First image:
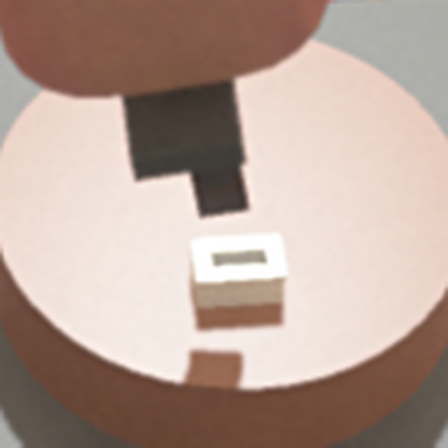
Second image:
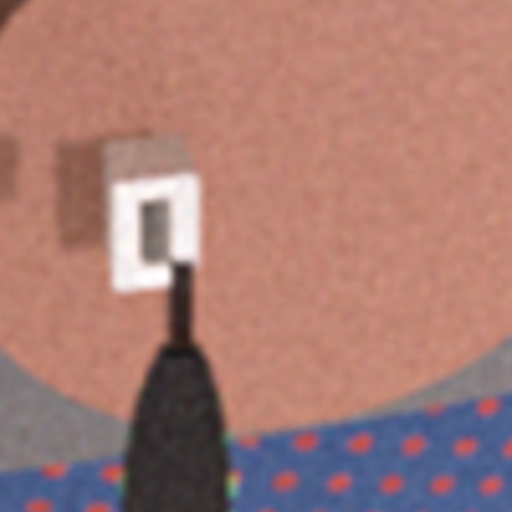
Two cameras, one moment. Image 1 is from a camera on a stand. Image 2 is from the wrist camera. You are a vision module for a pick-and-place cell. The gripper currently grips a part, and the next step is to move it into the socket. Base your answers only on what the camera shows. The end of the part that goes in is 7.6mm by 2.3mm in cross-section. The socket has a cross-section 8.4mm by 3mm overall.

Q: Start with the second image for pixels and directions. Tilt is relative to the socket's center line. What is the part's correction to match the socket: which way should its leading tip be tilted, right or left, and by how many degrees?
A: Left, 10 degrees
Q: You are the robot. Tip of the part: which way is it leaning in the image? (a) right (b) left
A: a
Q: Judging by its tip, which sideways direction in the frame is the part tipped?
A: Right
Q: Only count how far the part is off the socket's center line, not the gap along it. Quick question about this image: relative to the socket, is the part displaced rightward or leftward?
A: It's displaced rightward.
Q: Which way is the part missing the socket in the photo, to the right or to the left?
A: It's missing it to the right.
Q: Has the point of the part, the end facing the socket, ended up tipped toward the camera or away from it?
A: Away from it
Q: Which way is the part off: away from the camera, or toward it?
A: toward
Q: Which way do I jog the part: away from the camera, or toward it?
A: away
